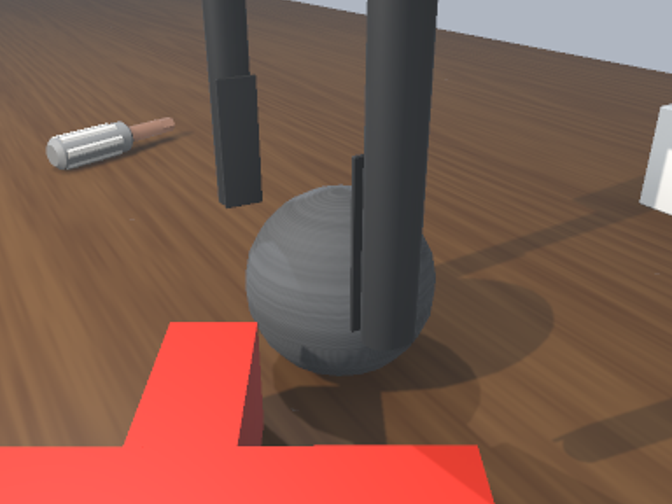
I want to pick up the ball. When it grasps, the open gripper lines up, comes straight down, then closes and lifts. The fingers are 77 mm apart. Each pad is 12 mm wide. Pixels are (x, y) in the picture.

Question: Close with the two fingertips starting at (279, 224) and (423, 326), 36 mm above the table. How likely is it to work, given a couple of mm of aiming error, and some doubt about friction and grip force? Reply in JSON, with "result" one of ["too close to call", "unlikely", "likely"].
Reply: {"result": "likely"}
